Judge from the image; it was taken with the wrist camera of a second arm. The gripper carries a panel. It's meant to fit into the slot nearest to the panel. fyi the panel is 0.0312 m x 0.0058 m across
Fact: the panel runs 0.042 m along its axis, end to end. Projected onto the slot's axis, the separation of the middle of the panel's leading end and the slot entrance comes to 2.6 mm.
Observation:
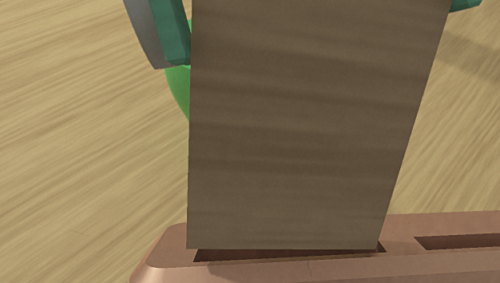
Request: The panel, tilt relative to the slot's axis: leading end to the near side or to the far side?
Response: far side
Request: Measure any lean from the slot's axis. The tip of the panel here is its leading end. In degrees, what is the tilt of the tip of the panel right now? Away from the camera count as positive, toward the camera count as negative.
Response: +18.5°
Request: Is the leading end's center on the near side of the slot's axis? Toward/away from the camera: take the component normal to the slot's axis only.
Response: yes
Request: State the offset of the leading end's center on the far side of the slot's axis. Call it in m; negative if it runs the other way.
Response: -0.0016
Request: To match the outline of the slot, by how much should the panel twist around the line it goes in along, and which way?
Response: Clockwise, 5.8°.
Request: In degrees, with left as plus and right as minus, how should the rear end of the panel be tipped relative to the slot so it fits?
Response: +8.5°
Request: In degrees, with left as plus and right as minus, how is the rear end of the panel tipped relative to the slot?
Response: -8.5°
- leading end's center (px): (284, 238)
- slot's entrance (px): (292, 249)
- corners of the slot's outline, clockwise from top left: (198, 246), (377, 238), (387, 252), (192, 262)
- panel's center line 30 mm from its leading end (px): (314, 63)
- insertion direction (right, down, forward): [-0.01, 0.97, 0.23]
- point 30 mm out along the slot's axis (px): (289, 71)
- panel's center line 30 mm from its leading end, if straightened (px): (281, 53)
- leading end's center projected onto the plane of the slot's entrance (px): (284, 253)
